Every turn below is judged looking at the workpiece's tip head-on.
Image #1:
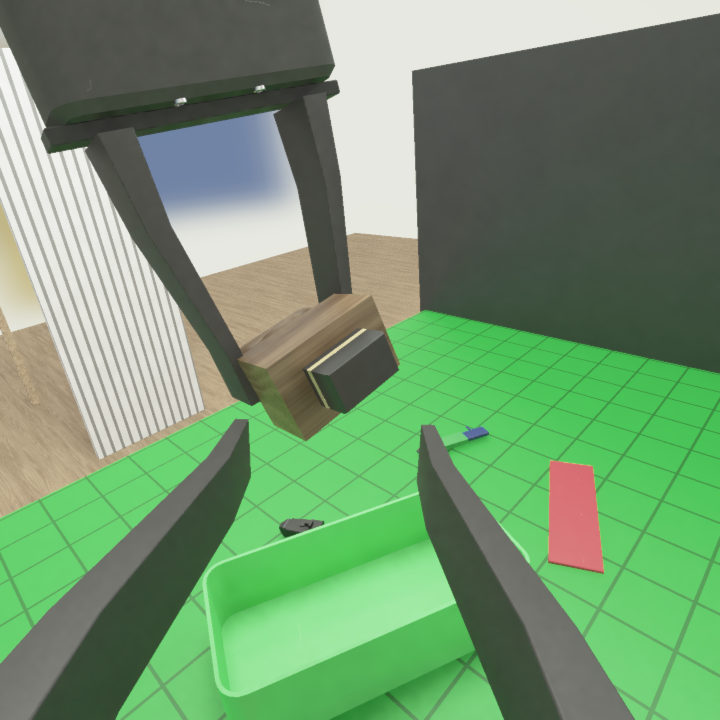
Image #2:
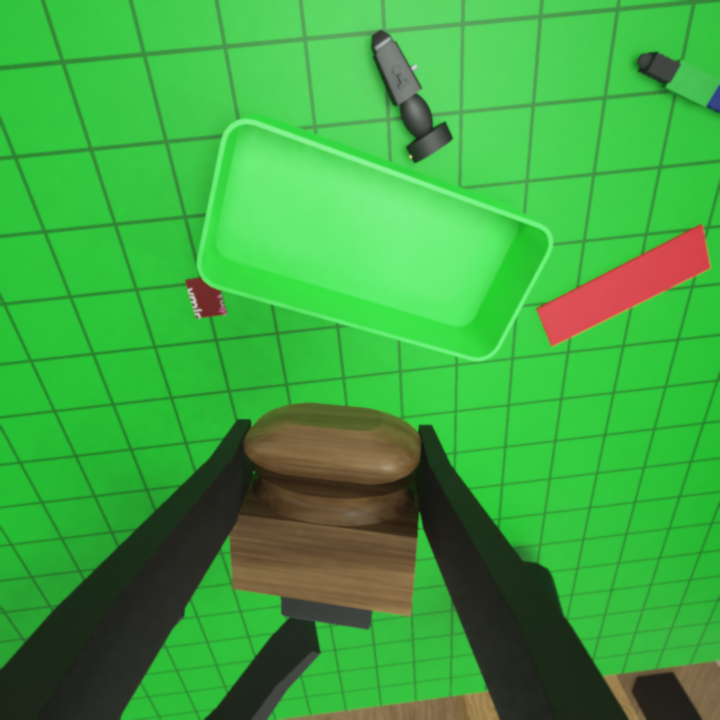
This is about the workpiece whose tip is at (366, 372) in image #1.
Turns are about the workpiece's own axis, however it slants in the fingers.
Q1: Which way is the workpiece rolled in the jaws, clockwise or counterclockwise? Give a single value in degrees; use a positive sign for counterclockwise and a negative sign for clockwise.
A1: 9
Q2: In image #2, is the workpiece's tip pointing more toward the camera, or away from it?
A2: away
